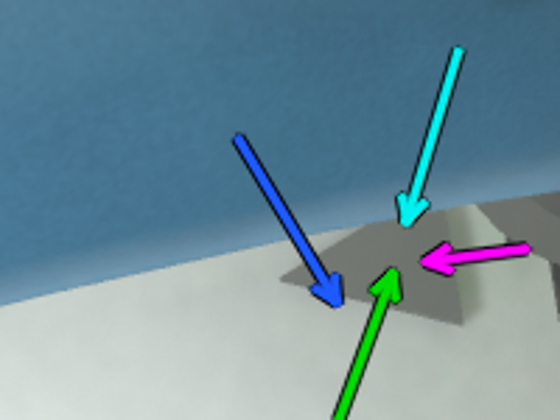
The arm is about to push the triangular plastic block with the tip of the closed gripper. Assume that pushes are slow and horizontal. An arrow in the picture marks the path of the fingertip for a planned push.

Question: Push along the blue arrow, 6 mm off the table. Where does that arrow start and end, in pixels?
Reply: From (238, 138) to (336, 301)

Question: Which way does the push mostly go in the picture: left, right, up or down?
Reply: down

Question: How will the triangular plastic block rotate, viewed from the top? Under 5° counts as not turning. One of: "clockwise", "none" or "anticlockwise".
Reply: anticlockwise
